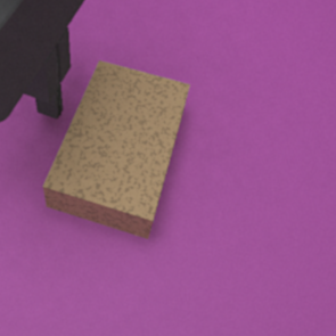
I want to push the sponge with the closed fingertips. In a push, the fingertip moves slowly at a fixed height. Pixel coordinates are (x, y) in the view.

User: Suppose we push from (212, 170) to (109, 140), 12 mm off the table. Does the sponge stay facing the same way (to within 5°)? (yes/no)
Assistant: yes
